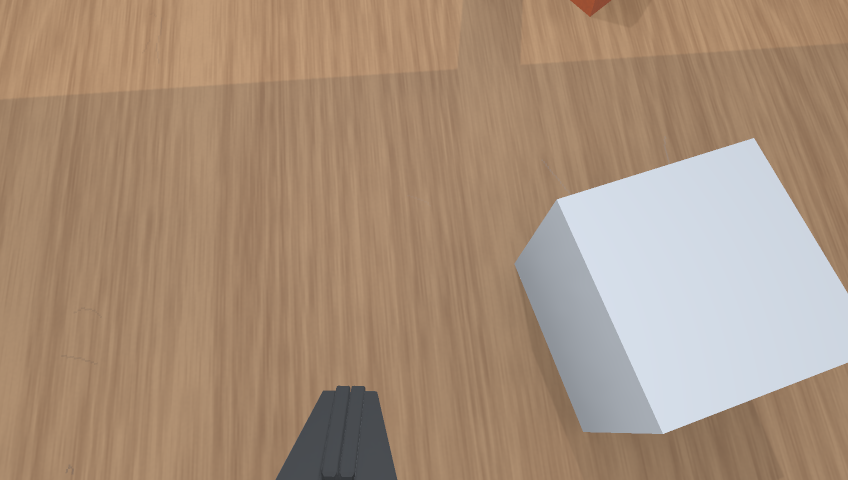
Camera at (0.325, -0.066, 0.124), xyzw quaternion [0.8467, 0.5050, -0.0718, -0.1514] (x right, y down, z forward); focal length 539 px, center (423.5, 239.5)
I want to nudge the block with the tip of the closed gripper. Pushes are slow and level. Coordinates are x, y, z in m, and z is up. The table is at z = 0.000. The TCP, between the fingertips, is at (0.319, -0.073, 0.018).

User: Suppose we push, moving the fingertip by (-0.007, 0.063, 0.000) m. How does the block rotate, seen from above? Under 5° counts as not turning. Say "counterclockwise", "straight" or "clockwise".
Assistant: clockwise

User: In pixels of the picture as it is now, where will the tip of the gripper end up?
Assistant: (605, 233)

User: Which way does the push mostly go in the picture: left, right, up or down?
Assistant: right

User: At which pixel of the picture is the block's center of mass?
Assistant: (661, 297)

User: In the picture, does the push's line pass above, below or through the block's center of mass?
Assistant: Above it

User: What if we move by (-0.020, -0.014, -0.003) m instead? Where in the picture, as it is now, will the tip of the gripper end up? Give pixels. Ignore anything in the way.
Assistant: (244, 359)

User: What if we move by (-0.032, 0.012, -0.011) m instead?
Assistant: (342, 257)

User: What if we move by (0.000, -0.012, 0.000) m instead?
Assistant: (293, 449)
